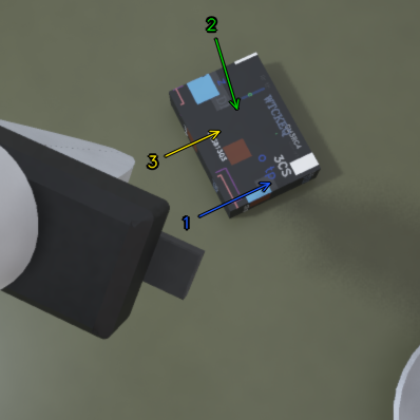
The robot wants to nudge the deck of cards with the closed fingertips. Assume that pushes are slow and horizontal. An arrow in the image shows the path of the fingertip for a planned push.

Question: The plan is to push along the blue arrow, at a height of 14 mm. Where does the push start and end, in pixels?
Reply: From [199, 216] to [269, 183]

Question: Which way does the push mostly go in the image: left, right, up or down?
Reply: right

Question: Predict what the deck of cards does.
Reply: It slides, and turns counterclockwise by about 30° (seen from above).
